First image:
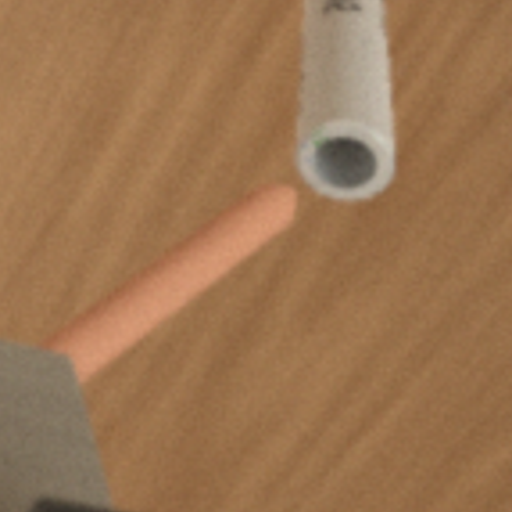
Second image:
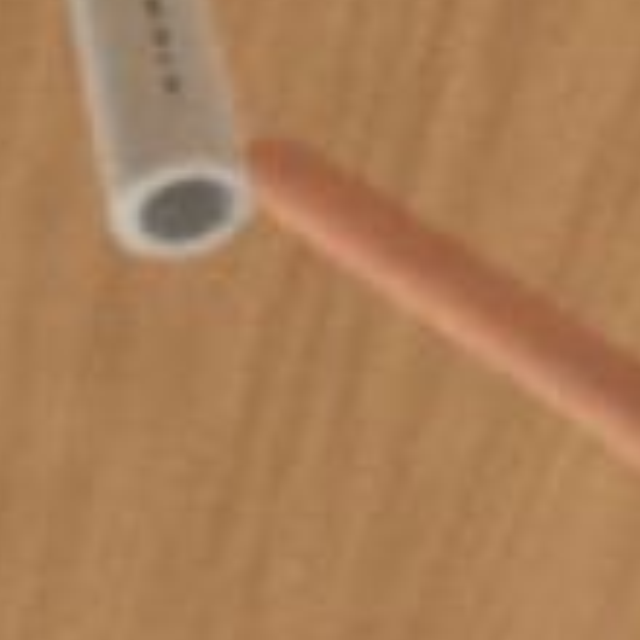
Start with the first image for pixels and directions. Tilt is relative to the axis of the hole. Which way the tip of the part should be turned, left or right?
It should be turned to the left.
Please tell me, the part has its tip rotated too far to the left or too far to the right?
Too far to the right.
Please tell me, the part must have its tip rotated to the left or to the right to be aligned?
To the left.
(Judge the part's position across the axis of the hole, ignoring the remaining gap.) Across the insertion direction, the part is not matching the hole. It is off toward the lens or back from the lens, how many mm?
Back from the lens, 3.8 mm.
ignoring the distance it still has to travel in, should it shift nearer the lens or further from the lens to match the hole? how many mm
nearer the lens, 3.8 mm
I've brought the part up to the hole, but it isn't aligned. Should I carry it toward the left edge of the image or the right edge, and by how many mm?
The right edge, 5.2 mm
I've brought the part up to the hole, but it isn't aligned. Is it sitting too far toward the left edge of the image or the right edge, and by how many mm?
The left edge, 5.2 mm
